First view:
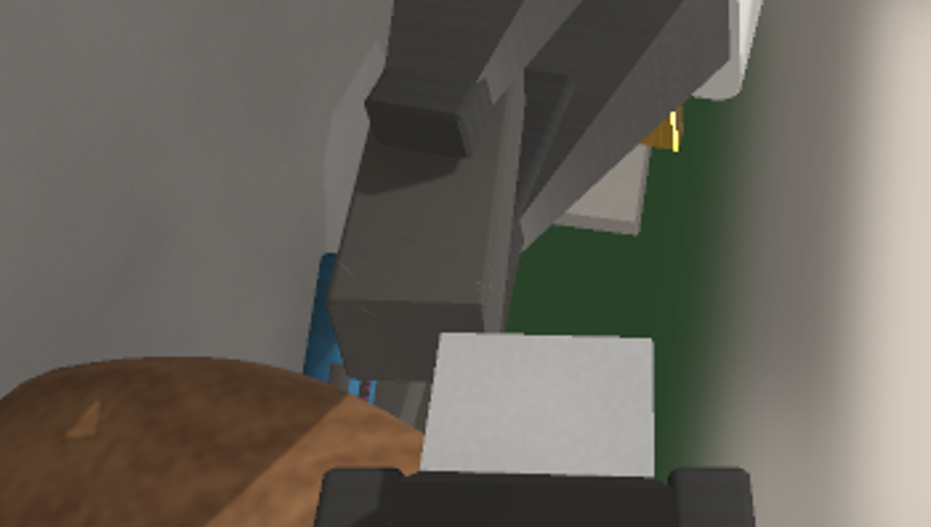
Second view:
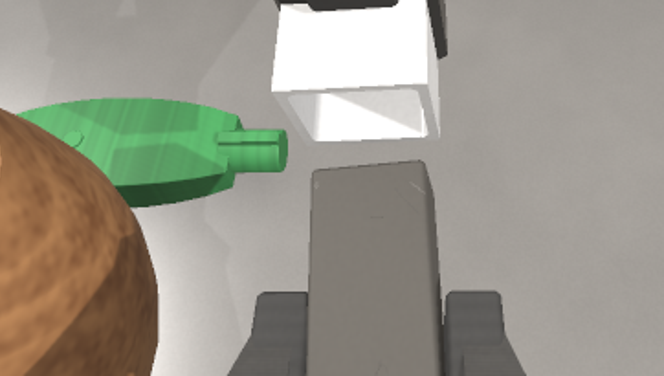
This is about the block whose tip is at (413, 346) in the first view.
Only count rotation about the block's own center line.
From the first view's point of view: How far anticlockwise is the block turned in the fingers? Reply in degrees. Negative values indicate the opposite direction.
-6
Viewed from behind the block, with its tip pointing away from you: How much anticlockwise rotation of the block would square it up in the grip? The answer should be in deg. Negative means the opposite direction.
-6
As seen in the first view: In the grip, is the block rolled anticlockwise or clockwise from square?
clockwise
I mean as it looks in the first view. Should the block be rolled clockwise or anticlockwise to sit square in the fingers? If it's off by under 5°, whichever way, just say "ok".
anticlockwise
